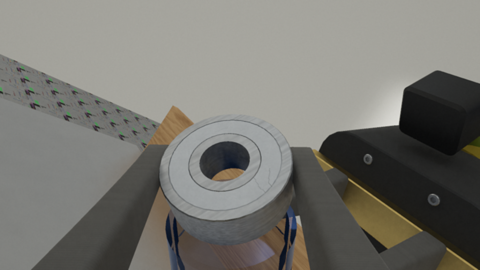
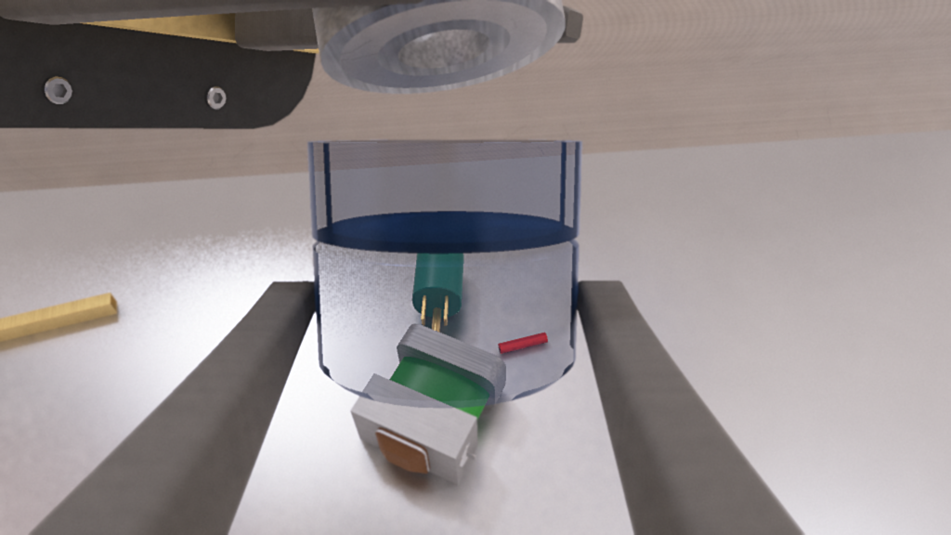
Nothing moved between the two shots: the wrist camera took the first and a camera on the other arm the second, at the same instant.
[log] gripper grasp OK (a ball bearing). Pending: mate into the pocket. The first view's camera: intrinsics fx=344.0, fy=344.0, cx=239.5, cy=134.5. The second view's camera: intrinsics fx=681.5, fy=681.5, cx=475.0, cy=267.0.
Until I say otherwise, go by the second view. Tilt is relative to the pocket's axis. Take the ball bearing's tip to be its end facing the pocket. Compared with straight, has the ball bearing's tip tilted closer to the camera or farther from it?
Closer to the camera.
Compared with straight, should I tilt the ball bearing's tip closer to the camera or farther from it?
Farther from the camera.
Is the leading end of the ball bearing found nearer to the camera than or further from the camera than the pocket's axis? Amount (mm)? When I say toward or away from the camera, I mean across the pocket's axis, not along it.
0 mm
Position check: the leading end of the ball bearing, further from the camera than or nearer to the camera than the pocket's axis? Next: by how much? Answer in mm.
0 mm
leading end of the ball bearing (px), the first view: (231, 187)
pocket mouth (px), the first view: (231, 219)
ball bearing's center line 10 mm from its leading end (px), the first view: (225, 165)
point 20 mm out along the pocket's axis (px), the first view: (231, 166)
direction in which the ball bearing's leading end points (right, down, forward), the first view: [0.12, 0.67, 0.73]
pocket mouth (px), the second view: (445, 141)
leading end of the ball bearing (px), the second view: (444, 50)
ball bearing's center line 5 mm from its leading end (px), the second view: (438, 16)
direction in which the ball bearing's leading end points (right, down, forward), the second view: [0.17, 0.98, -0.06]
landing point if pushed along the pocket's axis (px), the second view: (445, 141)
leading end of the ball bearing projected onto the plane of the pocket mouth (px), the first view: (231, 219)
